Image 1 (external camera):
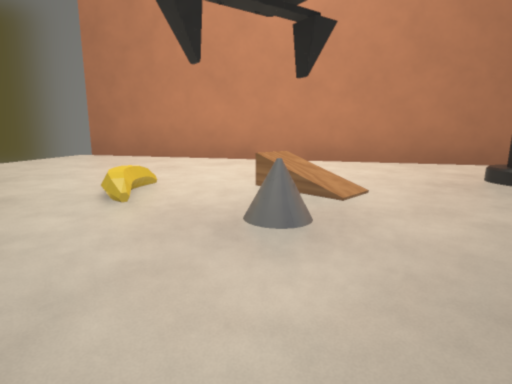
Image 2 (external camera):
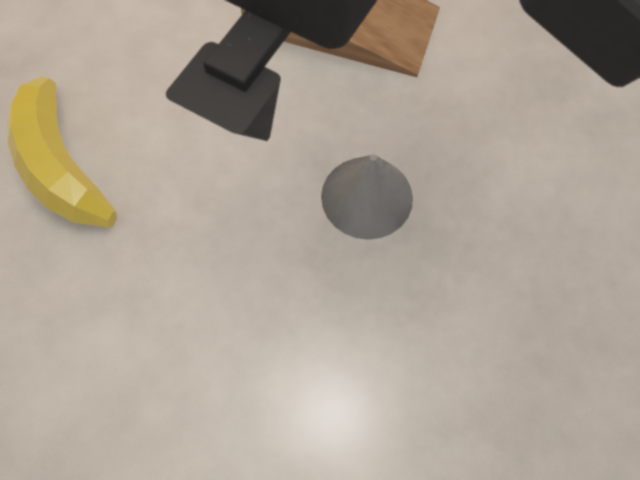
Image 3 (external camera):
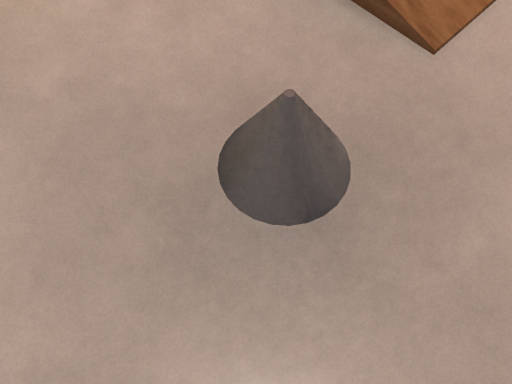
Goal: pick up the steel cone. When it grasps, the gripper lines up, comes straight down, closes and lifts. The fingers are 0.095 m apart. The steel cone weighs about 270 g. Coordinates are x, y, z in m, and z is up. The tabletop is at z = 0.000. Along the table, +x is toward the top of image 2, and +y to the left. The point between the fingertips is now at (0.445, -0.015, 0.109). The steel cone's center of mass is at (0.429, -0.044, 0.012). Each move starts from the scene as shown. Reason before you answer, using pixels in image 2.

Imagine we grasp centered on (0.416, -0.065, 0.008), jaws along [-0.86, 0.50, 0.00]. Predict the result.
Open fingertips: (366, 282) and (446, 146)
Their height above the table: 0.008 m
Way in: clear.
The fingers overlap it by 0.005 m from their tips.
They meet a corner or a slope.
That's too steep for friction to hold.
Answer: It slips out as the fingers close.

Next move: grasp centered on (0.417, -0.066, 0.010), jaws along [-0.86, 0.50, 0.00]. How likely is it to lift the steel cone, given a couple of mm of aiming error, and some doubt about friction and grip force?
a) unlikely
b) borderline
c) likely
Open fingertips: (368, 279) and (447, 143)
Their height above the table: 0.010 m
Way in: clear.
The fingers overlap it by 0.003 m from their tips.
They only catch its edge, so the first finger pushes it aside.
Answer: a
